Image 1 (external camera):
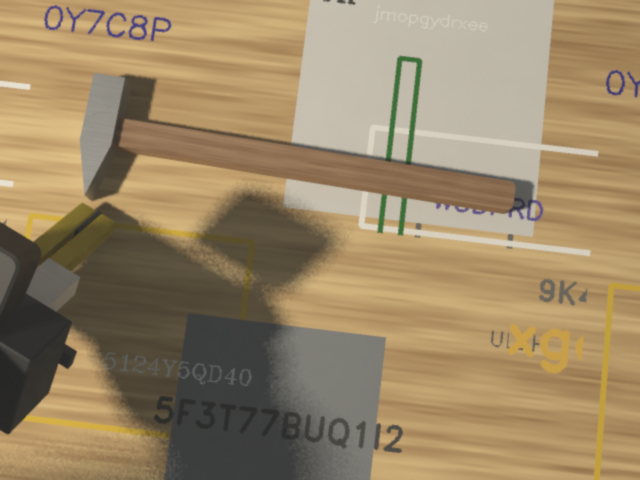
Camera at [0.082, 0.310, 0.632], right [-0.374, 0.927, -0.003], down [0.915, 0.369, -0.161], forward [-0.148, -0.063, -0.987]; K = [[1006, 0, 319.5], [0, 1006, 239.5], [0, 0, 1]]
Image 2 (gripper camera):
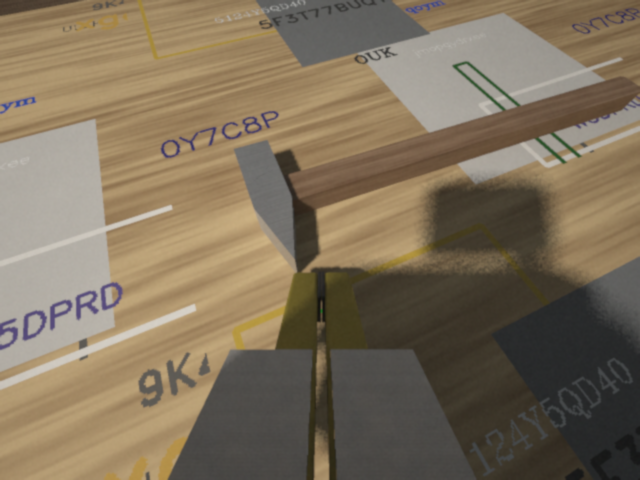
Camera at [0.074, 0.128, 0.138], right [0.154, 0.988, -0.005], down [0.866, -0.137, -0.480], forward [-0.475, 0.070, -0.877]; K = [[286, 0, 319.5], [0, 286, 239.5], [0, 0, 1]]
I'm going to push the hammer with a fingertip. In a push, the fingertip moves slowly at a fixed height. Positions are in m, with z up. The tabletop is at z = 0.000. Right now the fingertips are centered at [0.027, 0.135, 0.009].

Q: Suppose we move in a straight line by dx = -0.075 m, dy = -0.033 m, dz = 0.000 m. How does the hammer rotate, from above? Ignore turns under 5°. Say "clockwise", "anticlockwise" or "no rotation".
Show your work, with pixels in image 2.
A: The push goes from [321, 282] to [245, 171].
In image 2, it goes mostly up.
The center of mass is at [309, 184].
The push's line passes left of the center of mass.
Pushing up, left of the center of mass, turns it clockwise.
Answer: clockwise
